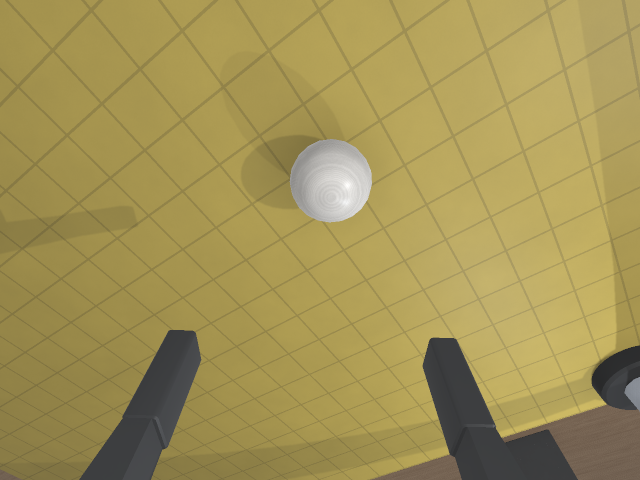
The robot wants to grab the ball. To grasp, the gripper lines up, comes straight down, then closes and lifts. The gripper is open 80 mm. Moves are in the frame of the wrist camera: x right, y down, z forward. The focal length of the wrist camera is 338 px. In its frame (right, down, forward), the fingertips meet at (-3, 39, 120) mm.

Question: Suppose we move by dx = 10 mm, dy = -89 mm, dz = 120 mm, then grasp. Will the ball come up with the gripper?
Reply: Yes

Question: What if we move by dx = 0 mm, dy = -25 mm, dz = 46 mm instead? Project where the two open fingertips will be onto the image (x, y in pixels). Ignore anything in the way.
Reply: (232, 265) and (396, 270)

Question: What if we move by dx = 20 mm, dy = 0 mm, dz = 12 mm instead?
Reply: (261, 336) and (466, 342)
